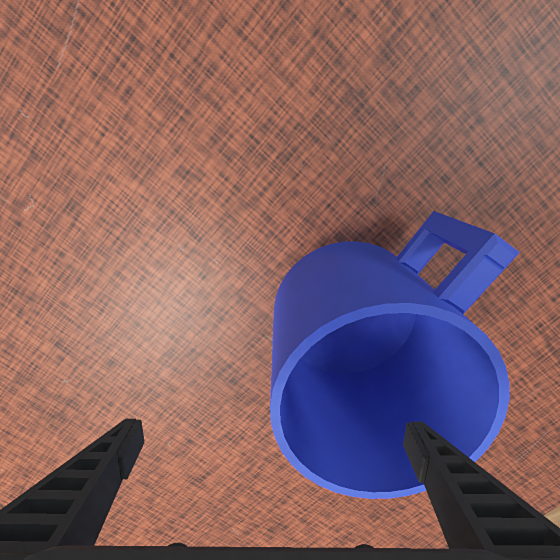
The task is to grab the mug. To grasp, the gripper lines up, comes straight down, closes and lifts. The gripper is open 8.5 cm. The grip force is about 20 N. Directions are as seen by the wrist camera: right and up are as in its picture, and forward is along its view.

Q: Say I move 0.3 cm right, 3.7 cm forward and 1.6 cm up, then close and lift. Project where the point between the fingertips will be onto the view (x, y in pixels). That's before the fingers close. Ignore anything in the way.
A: (283, 357)

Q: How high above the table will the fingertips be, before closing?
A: 5.5 cm

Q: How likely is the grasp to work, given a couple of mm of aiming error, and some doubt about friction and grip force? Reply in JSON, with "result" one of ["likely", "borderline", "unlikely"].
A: {"result": "likely"}

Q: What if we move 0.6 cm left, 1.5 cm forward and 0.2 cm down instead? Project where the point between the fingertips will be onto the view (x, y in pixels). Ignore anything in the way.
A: (259, 420)

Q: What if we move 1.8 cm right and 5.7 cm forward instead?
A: (313, 381)

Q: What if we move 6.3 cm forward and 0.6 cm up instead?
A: (276, 367)

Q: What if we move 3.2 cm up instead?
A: (274, 333)

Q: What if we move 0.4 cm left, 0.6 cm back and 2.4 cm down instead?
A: (261, 516)

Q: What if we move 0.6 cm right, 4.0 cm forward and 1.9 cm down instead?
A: (289, 436)
